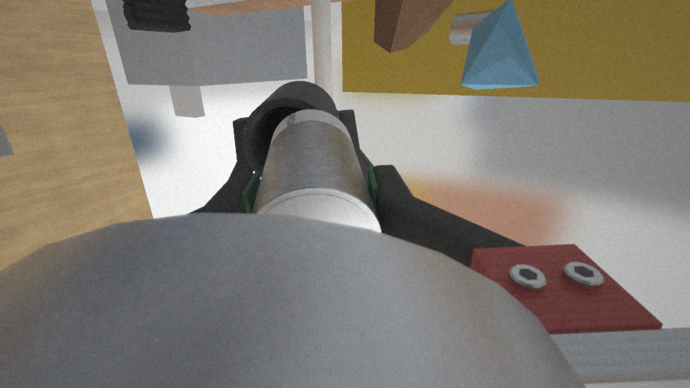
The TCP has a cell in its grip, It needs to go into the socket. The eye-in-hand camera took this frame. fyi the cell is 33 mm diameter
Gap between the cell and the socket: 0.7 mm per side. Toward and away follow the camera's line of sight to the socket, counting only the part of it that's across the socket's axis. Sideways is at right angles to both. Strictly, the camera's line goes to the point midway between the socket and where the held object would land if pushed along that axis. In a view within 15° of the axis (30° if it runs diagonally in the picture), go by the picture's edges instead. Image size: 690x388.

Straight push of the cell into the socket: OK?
Not yet. Swing the cell's back end 6° to the left, pivoting on its tip. Shift the cell 9.0 mm to the left and 5.5 mm further from the camera. Then guide it straight in.
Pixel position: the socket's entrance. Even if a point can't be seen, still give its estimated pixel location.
(289, 147)
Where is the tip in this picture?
(312, 148)
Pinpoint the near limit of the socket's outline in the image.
(301, 110)
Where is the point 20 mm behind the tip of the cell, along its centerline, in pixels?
(312, 170)
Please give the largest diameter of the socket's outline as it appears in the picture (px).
80 px
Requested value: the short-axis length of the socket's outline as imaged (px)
73 px
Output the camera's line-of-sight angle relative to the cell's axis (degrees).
23°
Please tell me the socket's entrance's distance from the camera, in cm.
13.7 cm
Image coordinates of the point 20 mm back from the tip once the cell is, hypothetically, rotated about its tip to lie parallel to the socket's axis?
(307, 168)
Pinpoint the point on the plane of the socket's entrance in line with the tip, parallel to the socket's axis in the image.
(313, 142)
